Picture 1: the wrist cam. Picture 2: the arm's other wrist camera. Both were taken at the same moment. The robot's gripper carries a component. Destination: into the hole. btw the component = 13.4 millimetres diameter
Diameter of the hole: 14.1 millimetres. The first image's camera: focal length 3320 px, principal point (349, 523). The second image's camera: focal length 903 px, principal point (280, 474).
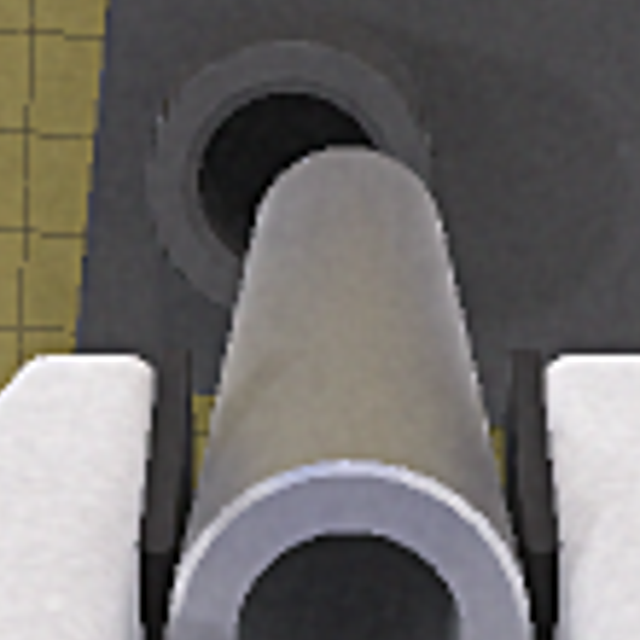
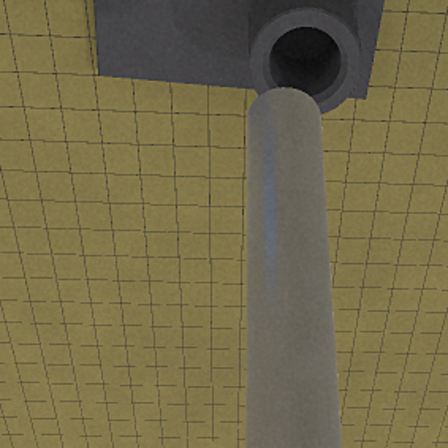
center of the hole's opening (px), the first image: (289, 186)
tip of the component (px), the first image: (348, 242)
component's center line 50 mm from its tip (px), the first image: (348, 355)
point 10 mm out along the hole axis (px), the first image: (287, 213)
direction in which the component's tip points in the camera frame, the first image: [0.00, -0.21, 0.98]
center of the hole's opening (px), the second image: (305, 66)
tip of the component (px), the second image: (284, 120)
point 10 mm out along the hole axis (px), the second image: (306, 94)
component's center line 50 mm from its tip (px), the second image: (290, 332)
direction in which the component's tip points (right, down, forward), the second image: [-0.02, -0.85, 0.53]
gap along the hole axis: 18.8 mm
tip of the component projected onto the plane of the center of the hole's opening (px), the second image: (282, 65)
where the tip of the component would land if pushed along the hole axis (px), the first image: (348, 189)

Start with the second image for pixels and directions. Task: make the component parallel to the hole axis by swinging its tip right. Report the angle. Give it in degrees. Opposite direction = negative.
-0.2

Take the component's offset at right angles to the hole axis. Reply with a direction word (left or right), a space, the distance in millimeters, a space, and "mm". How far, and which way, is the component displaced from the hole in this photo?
left 4.4 mm

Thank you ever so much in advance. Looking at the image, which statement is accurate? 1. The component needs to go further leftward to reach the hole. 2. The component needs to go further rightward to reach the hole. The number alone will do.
2

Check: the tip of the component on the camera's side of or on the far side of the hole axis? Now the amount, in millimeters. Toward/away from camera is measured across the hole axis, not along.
camera's side, 0.4 mm

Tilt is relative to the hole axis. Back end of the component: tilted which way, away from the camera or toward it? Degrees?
Away from the camera, 5.1°

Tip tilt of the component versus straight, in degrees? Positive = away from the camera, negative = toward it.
-5.1°

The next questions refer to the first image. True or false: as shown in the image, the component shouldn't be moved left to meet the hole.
False

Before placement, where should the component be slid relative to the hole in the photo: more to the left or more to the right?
It should be slid more to the left.
